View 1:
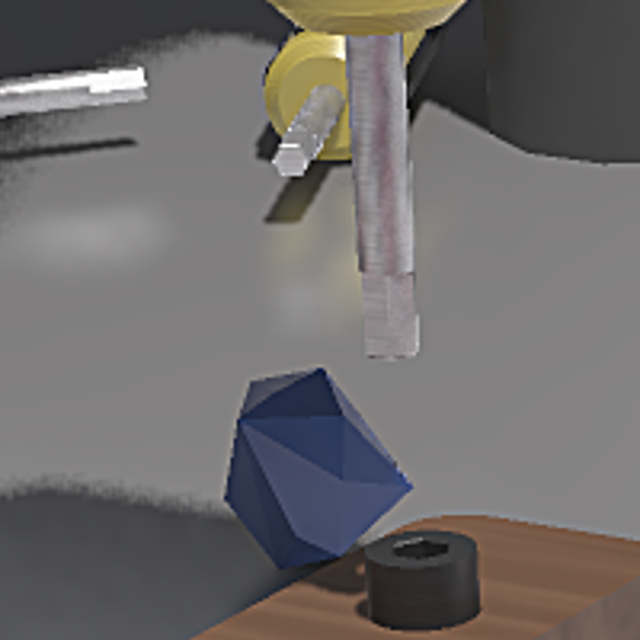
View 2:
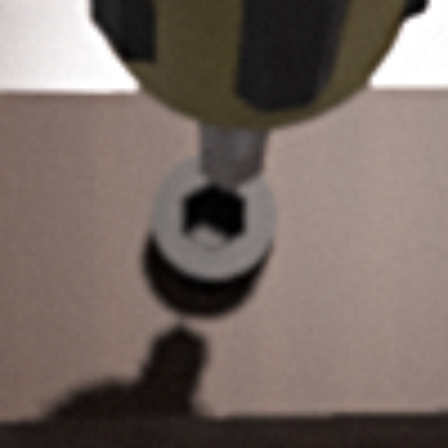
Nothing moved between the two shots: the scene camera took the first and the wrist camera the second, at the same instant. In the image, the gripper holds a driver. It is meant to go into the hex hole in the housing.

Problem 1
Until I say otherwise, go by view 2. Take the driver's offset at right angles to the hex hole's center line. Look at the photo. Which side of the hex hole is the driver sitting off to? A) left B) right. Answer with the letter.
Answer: B

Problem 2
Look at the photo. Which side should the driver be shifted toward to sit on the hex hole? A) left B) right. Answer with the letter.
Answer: A

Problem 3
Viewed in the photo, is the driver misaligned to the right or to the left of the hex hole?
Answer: Right

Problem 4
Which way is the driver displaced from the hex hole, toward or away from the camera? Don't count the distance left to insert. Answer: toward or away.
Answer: toward
